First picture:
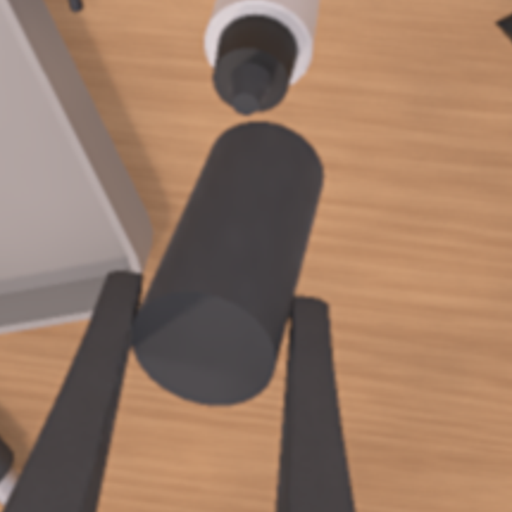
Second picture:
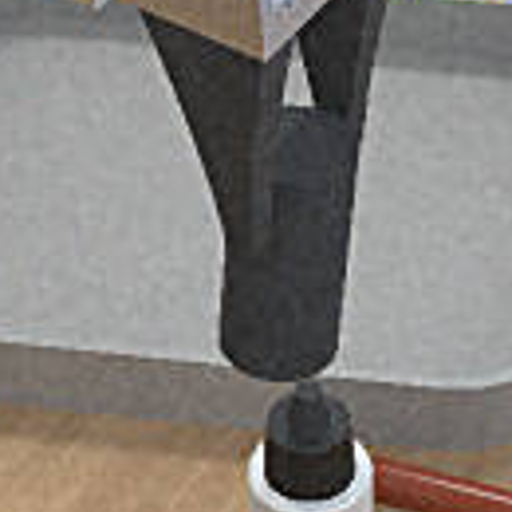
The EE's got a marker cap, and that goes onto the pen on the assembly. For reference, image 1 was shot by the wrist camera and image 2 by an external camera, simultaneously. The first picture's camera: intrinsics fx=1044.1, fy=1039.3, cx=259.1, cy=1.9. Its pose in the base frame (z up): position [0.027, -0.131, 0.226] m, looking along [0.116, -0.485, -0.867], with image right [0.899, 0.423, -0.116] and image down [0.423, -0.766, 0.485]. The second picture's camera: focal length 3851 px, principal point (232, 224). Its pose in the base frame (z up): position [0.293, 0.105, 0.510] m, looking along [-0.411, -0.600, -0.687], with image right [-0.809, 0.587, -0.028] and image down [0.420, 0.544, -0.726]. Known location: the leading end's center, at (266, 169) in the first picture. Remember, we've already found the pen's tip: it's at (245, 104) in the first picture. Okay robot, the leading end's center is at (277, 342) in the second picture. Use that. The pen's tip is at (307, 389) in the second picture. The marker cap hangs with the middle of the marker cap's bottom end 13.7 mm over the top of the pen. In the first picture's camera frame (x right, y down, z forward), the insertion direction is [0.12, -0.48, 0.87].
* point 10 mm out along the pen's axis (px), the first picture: (236, 141)
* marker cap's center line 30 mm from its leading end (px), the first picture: (219, 303)
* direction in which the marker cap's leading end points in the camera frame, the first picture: [0.21, -0.43, 0.88]
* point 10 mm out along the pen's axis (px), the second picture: (306, 344)
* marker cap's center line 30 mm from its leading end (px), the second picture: (292, 189)
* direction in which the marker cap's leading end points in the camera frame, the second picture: [-0.06, 0.76, 0.65]
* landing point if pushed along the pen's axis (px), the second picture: (279, 405)
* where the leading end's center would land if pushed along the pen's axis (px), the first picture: (275, 118)
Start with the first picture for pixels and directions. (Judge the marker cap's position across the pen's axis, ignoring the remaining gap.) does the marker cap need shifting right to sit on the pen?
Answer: no
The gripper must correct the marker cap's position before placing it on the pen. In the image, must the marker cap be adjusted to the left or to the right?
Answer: To the left
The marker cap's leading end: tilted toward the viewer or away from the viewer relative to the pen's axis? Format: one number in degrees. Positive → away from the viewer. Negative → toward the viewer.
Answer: 2
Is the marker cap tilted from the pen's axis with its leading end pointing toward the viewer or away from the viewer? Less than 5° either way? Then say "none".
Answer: none
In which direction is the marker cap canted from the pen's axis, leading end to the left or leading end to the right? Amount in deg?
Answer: right, 6°
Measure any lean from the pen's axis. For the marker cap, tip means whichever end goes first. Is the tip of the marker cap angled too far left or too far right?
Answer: Too far right
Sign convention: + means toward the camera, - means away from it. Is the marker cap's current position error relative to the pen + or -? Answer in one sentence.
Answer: The error is -.
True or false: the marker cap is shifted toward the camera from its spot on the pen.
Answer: False
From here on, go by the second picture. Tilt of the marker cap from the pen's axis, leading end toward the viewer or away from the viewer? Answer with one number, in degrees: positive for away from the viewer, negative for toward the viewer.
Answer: -3
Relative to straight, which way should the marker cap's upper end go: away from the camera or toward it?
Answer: Its upper end should go toward the camera.
